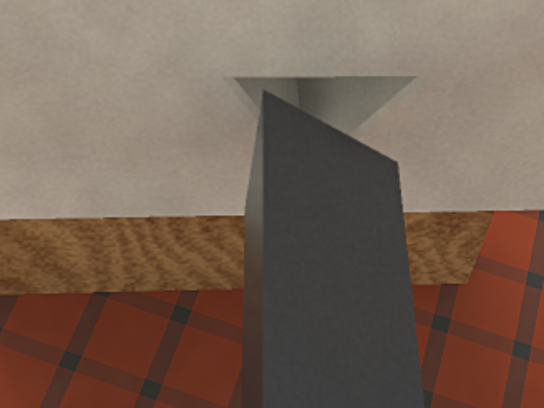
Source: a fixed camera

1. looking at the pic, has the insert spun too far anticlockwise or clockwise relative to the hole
clockwise

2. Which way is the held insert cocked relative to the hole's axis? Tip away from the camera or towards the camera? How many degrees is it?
9° away

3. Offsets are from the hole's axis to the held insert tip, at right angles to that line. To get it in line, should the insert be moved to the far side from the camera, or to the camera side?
To the far side from the camera, 2.7 mm.

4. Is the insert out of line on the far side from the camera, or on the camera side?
On the camera side, 2.7 mm.

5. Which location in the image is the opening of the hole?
(320, 113)

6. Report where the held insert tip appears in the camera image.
(302, 154)

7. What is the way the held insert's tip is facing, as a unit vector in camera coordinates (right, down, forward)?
[0.01, -0.59, 0.81]

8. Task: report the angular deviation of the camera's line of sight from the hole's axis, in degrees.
54

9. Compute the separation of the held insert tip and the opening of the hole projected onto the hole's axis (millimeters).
9.0

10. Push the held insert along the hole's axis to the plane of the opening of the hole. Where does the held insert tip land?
(296, 106)

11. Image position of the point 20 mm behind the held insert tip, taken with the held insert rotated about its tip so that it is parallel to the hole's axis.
(316, 272)

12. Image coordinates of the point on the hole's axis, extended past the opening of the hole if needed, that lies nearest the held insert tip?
(327, 161)
